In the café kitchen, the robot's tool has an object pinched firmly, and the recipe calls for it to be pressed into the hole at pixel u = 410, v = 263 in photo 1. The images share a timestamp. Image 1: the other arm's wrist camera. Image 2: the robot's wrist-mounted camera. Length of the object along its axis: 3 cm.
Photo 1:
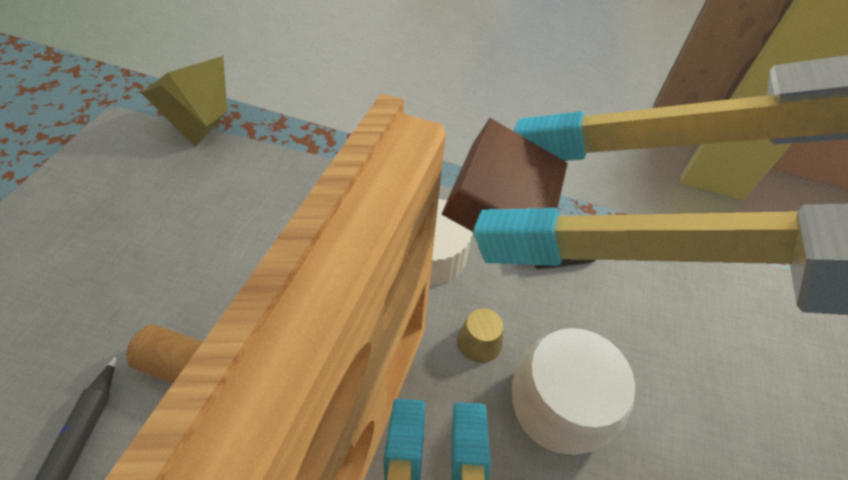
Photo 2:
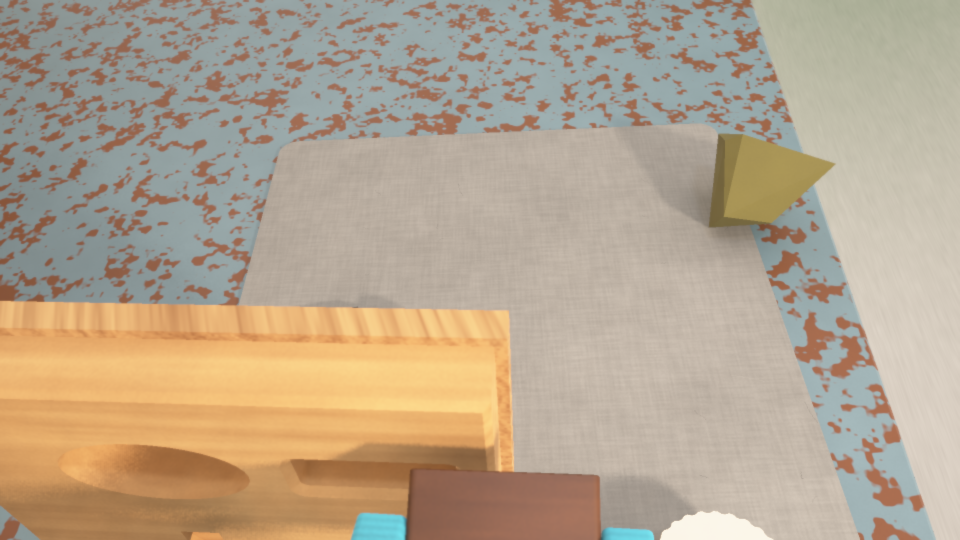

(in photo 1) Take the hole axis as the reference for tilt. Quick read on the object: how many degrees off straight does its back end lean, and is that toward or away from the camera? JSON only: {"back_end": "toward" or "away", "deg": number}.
{"back_end": "away", "deg": 15}
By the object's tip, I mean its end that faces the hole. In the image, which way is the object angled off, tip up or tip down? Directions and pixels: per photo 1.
Tip up
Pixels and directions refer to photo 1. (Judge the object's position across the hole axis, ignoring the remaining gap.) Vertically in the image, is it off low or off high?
High
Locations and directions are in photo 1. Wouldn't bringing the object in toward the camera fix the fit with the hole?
Yes
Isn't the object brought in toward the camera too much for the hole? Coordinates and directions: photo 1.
No
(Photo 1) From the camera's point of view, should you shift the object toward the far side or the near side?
The near side
